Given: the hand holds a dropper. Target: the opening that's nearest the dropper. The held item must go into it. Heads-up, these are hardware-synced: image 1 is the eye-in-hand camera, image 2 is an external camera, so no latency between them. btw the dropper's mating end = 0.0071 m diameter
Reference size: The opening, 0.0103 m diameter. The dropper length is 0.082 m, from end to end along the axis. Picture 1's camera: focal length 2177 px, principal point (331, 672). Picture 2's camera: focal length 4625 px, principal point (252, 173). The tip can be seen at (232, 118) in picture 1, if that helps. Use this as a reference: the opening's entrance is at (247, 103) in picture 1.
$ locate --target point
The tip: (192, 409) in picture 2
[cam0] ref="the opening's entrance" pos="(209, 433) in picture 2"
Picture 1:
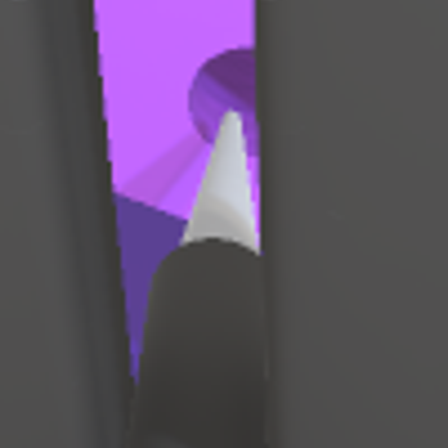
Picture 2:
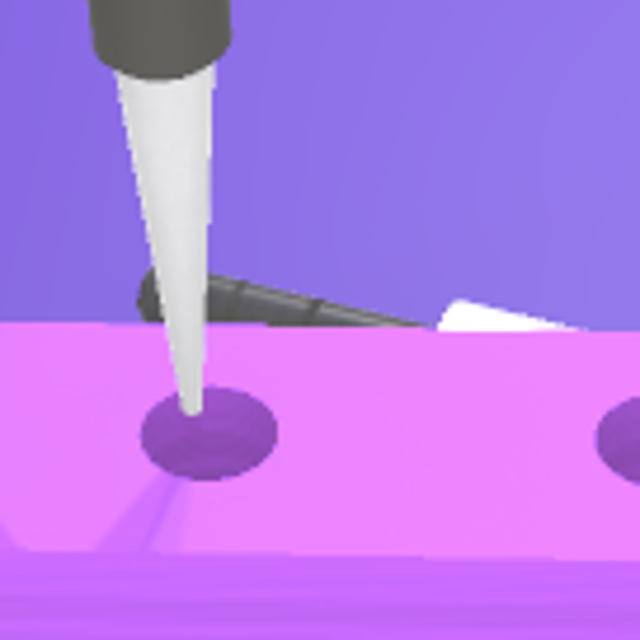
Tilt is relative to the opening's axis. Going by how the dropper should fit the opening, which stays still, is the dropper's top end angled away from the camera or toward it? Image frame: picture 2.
The top end is angled 4.0 degrees away from the camera.
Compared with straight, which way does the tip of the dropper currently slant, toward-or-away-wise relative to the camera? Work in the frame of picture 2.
Toward the camera
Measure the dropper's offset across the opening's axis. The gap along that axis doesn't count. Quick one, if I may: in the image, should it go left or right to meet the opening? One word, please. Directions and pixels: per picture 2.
right
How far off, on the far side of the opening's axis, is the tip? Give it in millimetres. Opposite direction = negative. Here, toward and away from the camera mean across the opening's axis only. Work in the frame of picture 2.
0
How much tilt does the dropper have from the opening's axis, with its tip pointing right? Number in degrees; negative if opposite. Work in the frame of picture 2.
1.2
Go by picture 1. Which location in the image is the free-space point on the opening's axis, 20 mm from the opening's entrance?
(239, 219)
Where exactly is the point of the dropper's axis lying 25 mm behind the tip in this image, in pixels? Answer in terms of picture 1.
(220, 248)
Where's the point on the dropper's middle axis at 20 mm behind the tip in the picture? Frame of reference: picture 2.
(174, 192)
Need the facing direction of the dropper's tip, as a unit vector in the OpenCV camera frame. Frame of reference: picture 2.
[0.05, 0.81, 0.59]
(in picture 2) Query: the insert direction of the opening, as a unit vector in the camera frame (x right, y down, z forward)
[0.03, 0.76, 0.64]
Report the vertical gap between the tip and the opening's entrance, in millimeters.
3 mm
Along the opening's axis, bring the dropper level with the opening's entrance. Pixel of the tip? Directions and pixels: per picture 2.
(193, 437)
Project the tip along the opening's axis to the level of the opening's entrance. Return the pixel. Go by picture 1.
(233, 103)
